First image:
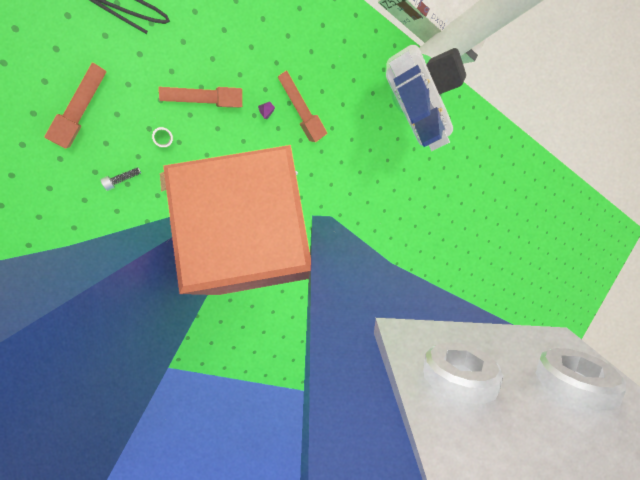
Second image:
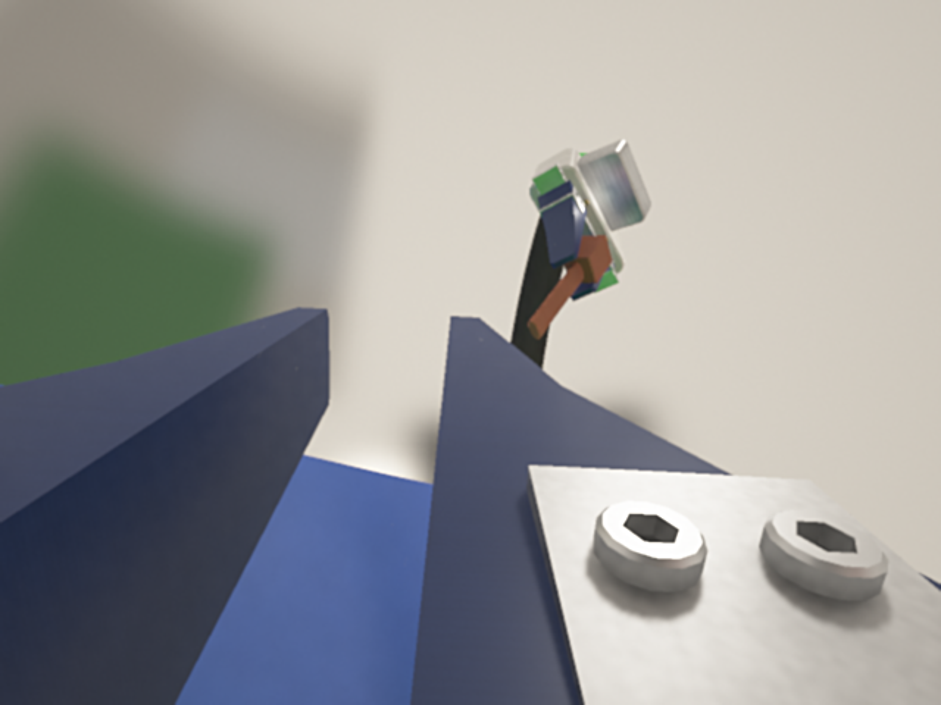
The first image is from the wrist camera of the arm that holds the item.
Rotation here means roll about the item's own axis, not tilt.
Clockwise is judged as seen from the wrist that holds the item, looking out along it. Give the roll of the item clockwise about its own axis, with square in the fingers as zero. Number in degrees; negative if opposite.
-13
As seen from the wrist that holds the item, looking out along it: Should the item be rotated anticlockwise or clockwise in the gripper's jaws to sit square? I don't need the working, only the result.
clockwise
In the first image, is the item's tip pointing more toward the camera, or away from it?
away
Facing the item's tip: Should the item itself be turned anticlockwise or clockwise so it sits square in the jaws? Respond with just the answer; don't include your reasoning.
anticlockwise
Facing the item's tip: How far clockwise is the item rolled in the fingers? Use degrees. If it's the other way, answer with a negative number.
13
